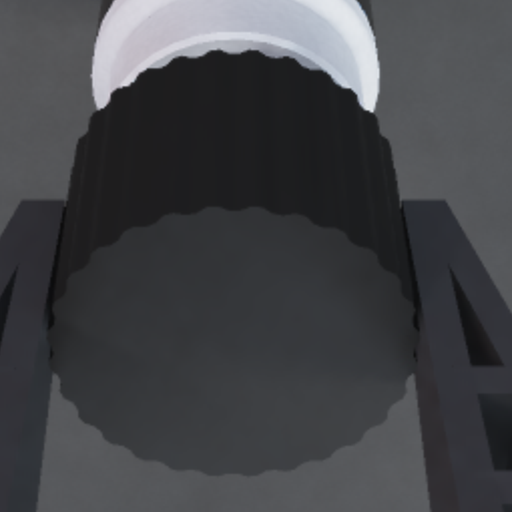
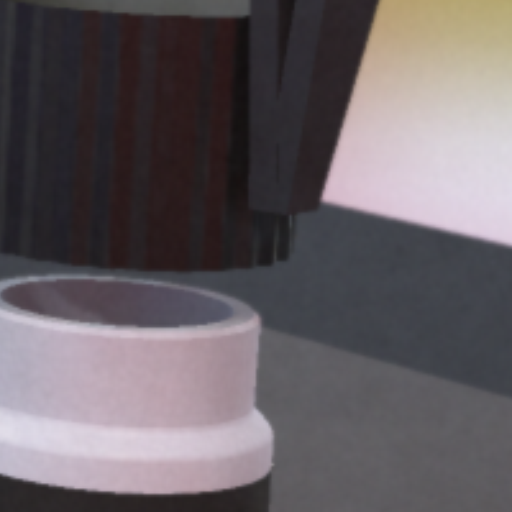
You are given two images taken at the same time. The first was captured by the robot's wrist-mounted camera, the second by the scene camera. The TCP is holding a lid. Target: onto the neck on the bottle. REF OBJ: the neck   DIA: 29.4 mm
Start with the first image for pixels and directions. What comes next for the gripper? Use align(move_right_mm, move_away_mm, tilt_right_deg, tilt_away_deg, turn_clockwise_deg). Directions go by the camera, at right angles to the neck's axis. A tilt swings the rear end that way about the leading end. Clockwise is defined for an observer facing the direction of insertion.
align(0.1, -0.3, 0, 0, 0)
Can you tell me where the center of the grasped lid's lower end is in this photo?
(233, 186)
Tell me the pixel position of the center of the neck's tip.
(234, 147)
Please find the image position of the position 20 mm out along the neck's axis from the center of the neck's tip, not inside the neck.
(233, 267)
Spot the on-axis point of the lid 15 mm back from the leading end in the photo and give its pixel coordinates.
(233, 279)
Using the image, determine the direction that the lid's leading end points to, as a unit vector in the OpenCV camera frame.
[0.00, -0.59, 0.81]
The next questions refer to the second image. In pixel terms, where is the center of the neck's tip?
(116, 302)
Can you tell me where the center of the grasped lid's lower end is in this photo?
(123, 239)
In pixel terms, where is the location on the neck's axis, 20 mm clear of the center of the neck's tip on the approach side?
(129, 110)
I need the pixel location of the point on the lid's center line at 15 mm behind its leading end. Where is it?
(132, 95)
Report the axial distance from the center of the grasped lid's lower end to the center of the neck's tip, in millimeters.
6.6
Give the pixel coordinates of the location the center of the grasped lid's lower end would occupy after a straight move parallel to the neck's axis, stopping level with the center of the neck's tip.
(119, 302)
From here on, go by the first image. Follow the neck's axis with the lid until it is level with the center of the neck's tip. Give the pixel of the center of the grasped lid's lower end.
(233, 149)
